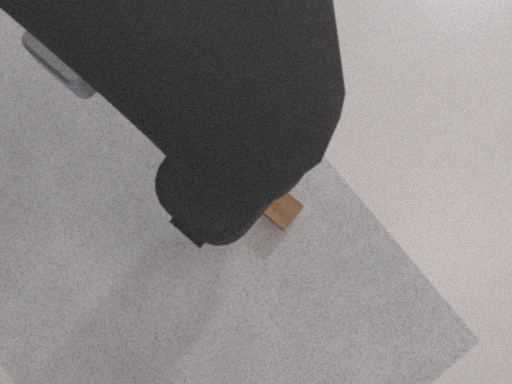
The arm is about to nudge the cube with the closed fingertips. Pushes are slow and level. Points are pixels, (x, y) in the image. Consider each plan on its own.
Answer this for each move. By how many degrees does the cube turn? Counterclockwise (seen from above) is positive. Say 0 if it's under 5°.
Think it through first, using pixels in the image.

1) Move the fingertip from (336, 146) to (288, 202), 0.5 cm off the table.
Center of mass: (281, 209)
The line of the push goes through the center of mass.
That leaves almost no lever to turn it.
Answer: 0

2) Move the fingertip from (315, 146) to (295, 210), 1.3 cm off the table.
Center of mass: (281, 209)
Looking along the push, its line passes 0.9 cm left of the center of mass.
Pushing on the left turns it clockwise.
Answer: -27
